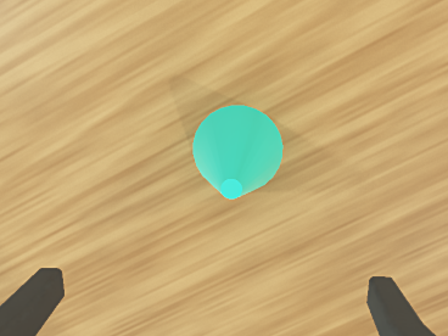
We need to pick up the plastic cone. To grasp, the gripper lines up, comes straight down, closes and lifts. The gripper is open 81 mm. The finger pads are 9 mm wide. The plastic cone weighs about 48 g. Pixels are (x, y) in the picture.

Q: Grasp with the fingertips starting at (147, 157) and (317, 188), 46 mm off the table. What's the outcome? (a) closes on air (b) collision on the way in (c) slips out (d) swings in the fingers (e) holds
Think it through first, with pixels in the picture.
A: Way in: clear.
The fingers overlap it by 21 mm from their tips.
Width at the pads: 21 mm
Once gripped, the pads press on it about 15° from head-on.
Weight: about 48 g
Center of mass: (236, 159), 1 mm horizontally from the middle of where it's gripped
The pads can hold that.
Answer: e
